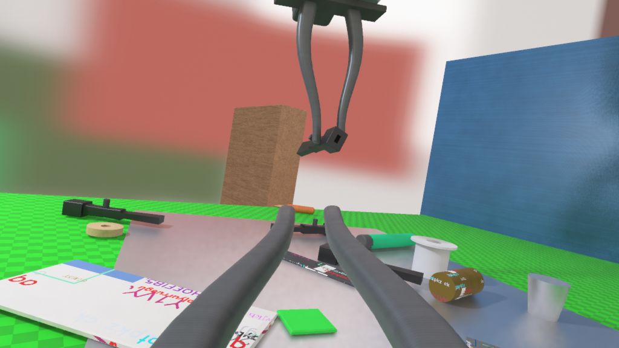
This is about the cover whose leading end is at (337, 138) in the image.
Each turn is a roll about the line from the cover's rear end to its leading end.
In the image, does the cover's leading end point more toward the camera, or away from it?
Toward
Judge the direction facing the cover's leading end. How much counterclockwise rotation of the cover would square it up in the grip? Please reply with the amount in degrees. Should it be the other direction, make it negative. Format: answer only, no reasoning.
+29
